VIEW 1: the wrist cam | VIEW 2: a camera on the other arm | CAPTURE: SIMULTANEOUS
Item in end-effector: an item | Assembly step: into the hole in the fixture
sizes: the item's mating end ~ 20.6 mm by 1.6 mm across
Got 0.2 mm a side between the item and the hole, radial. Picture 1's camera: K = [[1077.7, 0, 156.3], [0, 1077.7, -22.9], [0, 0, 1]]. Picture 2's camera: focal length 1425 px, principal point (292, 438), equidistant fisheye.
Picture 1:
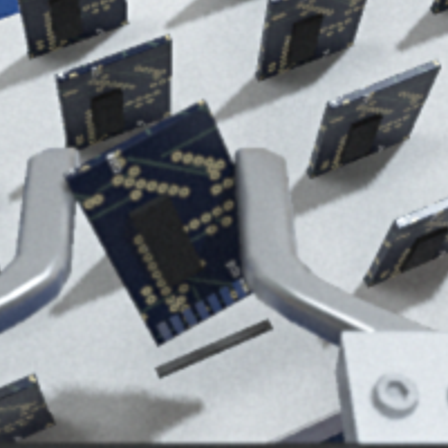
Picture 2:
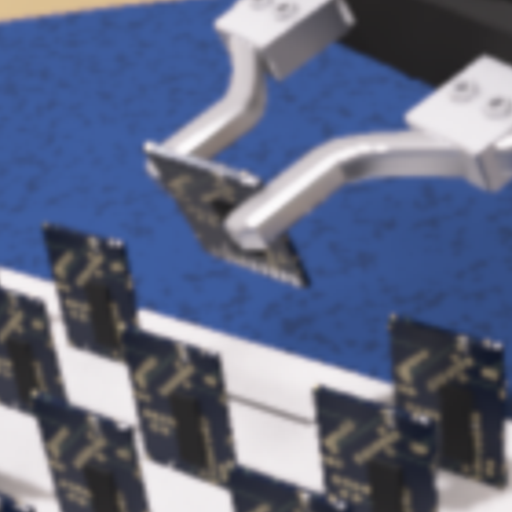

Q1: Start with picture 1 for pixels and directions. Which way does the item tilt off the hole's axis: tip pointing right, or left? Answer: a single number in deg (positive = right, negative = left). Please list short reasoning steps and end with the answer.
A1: Tip at (219, 308)
30 mm back along its center line: (145, 160)
If it were straight, that would be at (231, 235)
The difference has a component of 83.5 px left
At about 7.99 px/mm, that's 83.5 / 7.99 = 10.5 mm
Its upper end leans asin(10.5 / 30) = 20° that way, so its tip points right
Answer: 20
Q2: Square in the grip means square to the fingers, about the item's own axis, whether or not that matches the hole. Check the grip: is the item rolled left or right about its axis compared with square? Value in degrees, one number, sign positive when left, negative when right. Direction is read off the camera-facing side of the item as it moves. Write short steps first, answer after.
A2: Across its tip, its midline runs from (156, 344) to (281, 273)
Square in the fingers, that would run from (152, 325) to (288, 291)
So it's rolled about 20° right
Answer: -20
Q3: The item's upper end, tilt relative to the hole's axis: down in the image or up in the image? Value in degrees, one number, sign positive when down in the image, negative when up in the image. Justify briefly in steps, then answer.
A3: Tip at (219, 308)
30 mm back along its center line: (145, 160)
If it were straight, that would be at (231, 235)
The difference has a component of 89.3 px up in the image
At about 7.57 px/mm, that's 89.3 / 7.57 = 11.8 mm
Its upper end leans asin(11.8 / 30) = 23° that way, so its tip points down in the image
Answer: -23
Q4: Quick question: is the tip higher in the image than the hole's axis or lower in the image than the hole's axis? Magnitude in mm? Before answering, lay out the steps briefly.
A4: Tip at (219, 308), hole at (214, 348)
Gap along the axis ≈ 29.3 mm
Pushed straight in, it lands at (210, 360)
Its miss has a component of 12.0 px down in the image
Scale that way ≈ 6.16 px/mm
Offset = 12.0 / 6.16 = 1.9 mm
Answer: 1.9 mm lower
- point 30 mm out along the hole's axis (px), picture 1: (224, 293)
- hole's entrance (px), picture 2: (266, 408)
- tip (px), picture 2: (258, 267)
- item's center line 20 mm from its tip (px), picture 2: (226, 208)
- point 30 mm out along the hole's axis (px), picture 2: (246, 266)
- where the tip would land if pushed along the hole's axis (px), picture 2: (277, 406)
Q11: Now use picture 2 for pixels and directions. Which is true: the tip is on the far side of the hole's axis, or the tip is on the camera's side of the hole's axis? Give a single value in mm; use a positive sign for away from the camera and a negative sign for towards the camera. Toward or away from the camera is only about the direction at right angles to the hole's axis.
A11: 0.2
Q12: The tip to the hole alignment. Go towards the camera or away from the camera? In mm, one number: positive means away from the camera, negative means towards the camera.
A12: -0.2
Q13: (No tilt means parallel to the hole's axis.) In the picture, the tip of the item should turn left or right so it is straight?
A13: left
